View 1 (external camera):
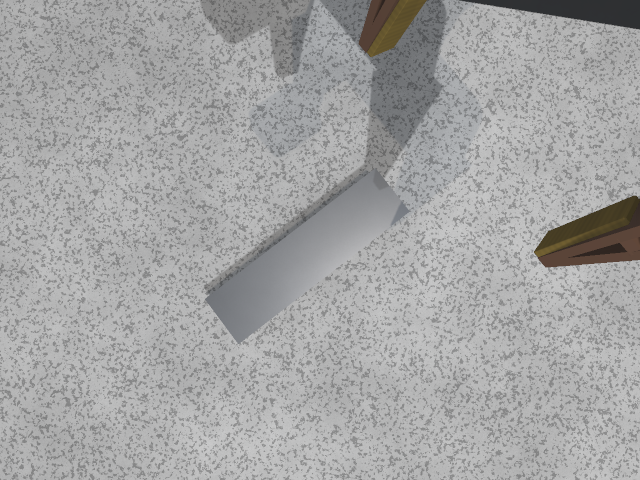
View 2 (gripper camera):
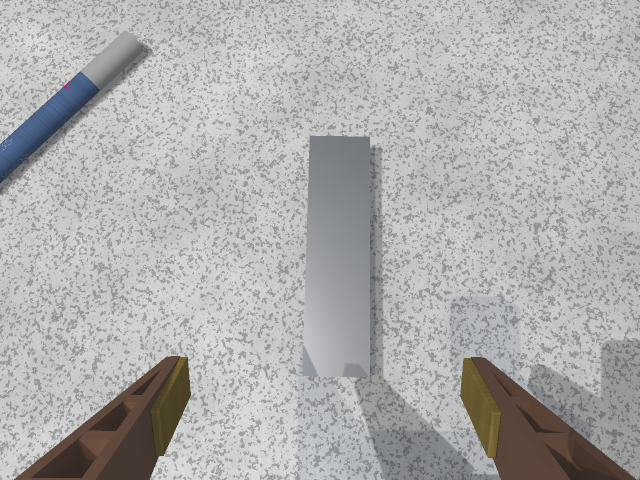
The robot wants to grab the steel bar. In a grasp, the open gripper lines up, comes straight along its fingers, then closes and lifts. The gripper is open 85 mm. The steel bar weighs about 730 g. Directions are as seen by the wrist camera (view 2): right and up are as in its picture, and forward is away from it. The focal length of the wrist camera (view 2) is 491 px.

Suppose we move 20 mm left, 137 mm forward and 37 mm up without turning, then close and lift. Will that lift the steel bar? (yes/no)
no

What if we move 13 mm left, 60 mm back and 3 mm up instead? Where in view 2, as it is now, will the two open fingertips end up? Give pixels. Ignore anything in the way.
(42, 444) and (485, 446)

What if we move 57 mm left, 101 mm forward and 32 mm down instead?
(131, 384) and (294, 384)
